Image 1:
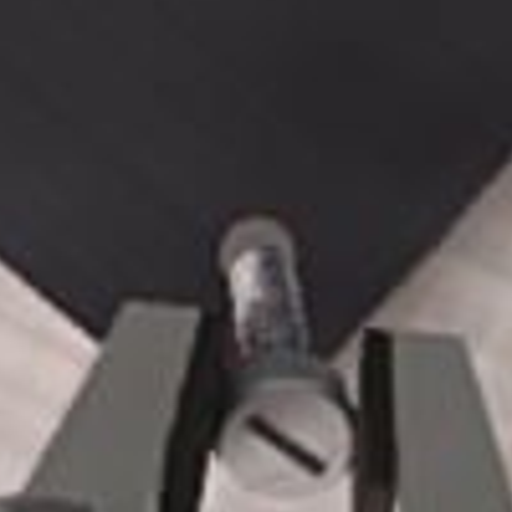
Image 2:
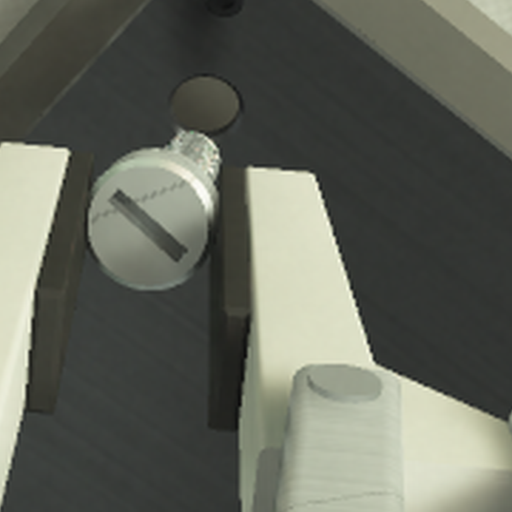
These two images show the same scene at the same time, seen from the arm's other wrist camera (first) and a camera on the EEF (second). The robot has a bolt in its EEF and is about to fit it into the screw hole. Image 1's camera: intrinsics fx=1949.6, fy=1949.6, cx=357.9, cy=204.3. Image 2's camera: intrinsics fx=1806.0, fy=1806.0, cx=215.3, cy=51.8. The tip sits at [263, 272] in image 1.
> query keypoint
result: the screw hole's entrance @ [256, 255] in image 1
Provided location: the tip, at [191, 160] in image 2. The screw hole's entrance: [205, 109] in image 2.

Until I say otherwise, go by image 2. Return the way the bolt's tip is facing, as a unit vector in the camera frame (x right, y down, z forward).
[0.10, -0.11, 0.99]
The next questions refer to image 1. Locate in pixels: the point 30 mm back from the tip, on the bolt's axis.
[284, 429]
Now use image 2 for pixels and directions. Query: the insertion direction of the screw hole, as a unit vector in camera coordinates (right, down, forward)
[0.01, -0.43, 0.90]
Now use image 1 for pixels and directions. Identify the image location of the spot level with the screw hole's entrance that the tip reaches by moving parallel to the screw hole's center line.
[268, 260]
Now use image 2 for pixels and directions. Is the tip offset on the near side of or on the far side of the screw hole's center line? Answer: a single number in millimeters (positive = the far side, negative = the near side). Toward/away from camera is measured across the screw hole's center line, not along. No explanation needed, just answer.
0
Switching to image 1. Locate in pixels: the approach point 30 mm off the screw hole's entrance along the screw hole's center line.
[242, 287]
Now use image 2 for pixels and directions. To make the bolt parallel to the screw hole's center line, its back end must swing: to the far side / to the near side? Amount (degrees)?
far side, 19°
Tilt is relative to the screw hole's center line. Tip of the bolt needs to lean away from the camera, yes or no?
No
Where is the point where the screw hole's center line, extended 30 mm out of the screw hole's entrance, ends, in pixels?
[199, 256]
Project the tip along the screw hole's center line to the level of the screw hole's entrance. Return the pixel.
[194, 105]
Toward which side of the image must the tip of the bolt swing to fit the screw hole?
Left
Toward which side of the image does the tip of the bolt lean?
Right
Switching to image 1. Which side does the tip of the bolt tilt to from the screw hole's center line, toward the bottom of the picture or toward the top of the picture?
up
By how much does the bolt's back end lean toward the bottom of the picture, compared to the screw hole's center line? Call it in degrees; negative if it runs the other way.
19
